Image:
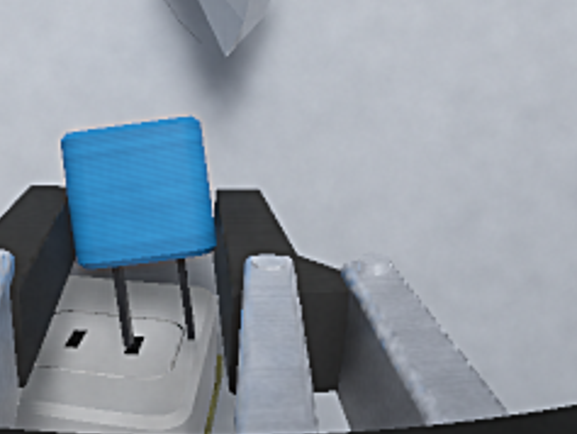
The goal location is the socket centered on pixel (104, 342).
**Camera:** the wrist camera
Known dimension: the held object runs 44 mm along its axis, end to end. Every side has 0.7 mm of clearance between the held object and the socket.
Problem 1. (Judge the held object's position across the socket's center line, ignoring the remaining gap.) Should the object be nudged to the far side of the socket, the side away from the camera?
Yes
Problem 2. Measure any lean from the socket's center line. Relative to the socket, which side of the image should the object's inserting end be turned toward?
Left
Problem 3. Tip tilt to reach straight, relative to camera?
16° away from the camera.
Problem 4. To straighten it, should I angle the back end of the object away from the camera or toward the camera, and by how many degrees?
Toward the camera, 16 degrees
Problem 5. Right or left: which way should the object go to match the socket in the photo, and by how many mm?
Left, 11 mm
